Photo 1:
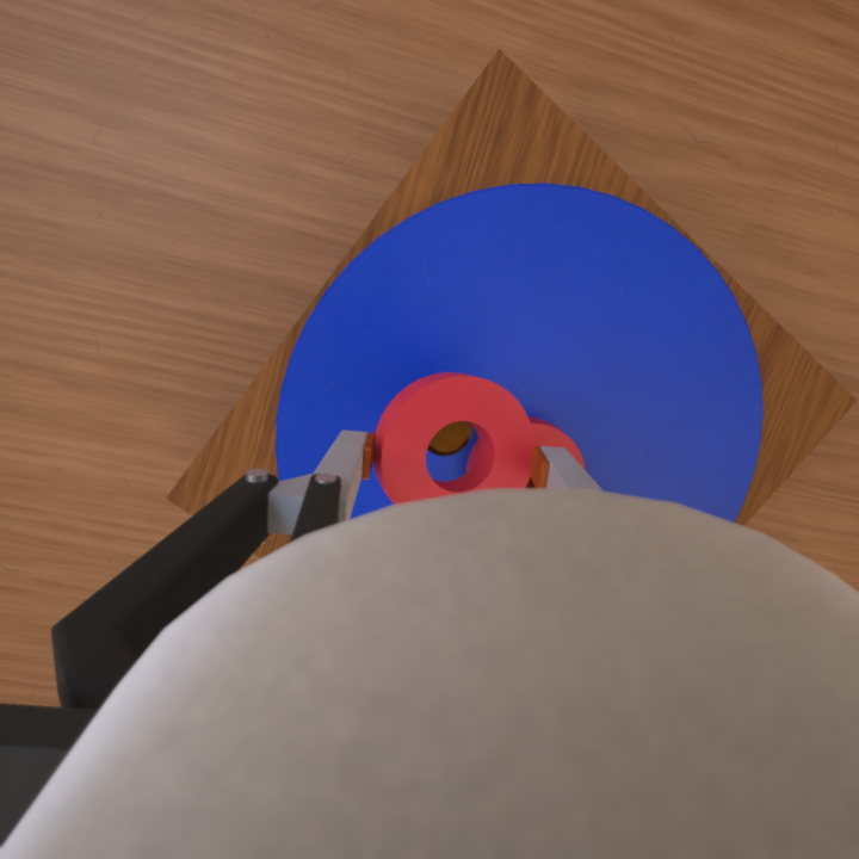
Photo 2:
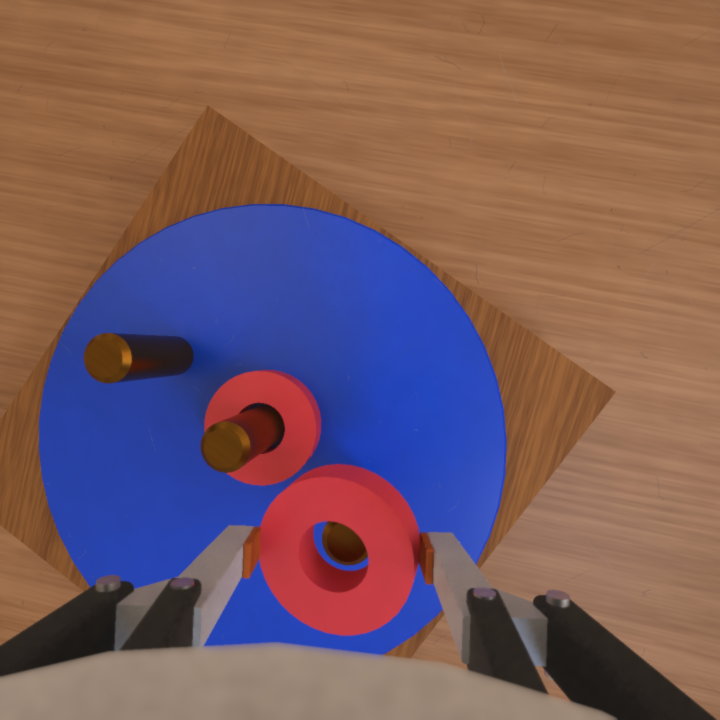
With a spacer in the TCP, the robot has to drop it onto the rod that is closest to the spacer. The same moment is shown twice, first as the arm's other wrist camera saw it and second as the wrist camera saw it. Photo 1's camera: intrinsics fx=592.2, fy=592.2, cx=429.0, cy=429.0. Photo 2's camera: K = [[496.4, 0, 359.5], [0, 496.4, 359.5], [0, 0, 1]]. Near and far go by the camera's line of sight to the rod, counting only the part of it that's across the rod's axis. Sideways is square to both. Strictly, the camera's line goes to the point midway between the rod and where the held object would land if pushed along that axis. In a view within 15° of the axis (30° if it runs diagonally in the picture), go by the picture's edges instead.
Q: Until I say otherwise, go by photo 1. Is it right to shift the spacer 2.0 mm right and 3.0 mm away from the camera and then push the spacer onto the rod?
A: No. That move goes the wrong way. Swing the spacer's rear end 11° left, pivoting on its leading end. Move the spacer 2.0 mm right and 3.0 mm toward the camera. Then slide it straight on.
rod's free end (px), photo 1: (446, 432)
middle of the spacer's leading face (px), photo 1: (447, 448)
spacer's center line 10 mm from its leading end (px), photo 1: (458, 455)
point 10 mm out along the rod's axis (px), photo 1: (450, 440)
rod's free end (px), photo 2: (347, 541)
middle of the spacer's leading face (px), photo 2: (345, 537)
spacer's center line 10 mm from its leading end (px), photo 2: (335, 553)
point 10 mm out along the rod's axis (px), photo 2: (343, 554)
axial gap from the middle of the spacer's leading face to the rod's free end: 6.0 mm
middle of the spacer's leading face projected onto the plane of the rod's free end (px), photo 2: (347, 530)
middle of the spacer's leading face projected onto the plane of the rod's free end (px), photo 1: (444, 443)

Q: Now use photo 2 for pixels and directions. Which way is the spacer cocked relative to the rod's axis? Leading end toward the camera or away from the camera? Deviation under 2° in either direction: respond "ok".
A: toward
